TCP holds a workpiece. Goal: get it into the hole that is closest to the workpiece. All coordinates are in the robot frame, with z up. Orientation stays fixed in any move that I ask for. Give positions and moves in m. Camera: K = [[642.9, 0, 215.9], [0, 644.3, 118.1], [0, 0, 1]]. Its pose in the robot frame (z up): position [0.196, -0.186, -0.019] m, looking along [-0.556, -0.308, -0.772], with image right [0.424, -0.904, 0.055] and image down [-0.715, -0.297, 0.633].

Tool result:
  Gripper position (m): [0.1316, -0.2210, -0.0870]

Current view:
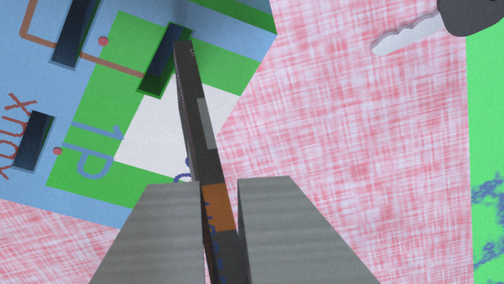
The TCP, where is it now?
[0.1316, -0.2210, -0.0870]
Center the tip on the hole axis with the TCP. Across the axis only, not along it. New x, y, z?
[0.1291, -0.2178, -0.0870]
